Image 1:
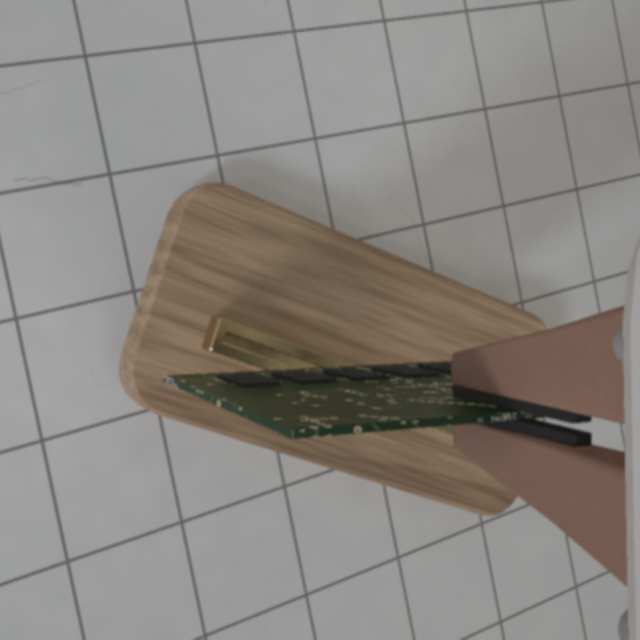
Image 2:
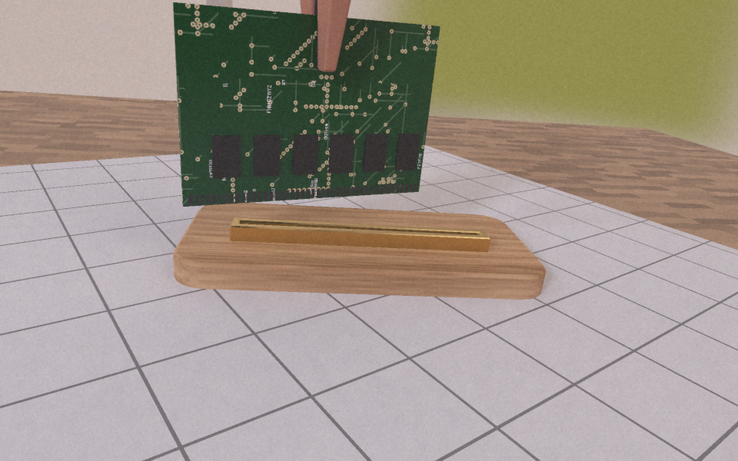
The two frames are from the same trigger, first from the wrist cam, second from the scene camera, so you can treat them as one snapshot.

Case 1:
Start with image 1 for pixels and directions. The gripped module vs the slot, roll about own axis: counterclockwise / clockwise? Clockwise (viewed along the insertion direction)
counterclockwise
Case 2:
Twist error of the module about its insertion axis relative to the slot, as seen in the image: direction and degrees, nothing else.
counterclockwise 19.7°
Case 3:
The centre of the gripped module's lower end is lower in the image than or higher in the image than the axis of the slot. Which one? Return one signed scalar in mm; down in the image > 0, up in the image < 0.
-3
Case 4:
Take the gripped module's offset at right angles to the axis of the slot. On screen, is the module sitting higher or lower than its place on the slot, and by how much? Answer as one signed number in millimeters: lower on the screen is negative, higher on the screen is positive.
+3 mm
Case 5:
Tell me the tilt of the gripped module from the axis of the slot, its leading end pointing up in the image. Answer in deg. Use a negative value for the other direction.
0.8
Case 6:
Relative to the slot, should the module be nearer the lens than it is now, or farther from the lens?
Farther
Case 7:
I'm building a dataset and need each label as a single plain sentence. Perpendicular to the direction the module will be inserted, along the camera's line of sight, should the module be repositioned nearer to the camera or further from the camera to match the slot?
It should be repositioned further from the camera.
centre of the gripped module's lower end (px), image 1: [329, 369]
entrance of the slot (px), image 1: [368, 387]
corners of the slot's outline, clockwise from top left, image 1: [230, 333], [492, 426], [489, 436], [227, 343]
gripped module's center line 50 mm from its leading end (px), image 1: [466, 402]
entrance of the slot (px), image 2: [363, 227]
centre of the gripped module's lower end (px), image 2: [311, 198]
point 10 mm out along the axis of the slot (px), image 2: [365, 203]
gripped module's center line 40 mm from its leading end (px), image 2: [317, 89]
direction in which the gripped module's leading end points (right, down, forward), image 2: [-0.09, 0.92, 0.38]
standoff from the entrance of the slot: 11 mm
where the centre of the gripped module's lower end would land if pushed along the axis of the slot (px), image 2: [310, 224]
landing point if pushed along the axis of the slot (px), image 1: [308, 365]
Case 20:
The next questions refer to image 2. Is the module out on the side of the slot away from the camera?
No
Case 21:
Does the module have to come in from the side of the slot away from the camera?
No
